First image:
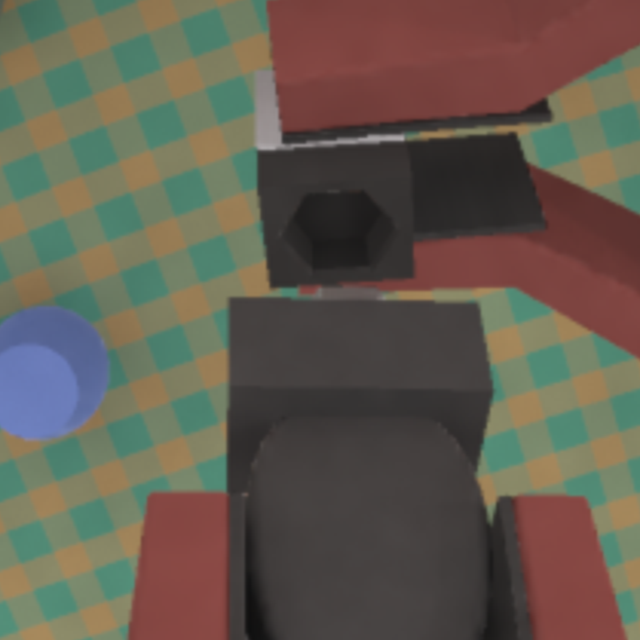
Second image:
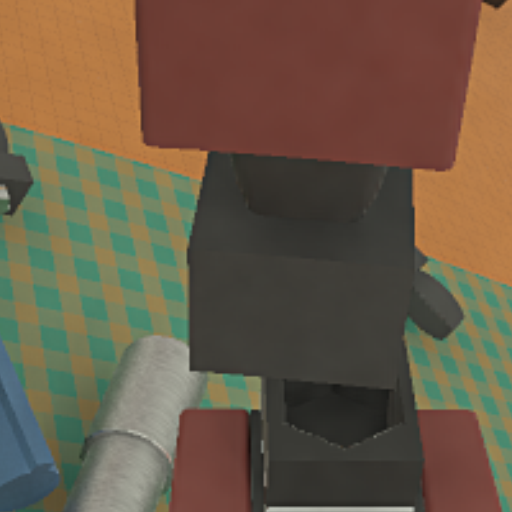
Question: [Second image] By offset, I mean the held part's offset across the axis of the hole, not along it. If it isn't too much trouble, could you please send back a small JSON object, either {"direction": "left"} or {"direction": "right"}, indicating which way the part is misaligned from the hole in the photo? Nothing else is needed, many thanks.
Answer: {"direction": "left"}
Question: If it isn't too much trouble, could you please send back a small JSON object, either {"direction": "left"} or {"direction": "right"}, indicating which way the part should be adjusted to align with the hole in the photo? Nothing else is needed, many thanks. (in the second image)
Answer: {"direction": "right"}
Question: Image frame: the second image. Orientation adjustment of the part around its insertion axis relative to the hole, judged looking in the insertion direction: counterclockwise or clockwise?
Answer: counterclockwise
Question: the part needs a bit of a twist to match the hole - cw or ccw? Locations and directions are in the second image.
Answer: ccw
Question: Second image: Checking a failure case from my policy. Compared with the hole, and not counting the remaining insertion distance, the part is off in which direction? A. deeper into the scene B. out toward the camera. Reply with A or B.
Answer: B
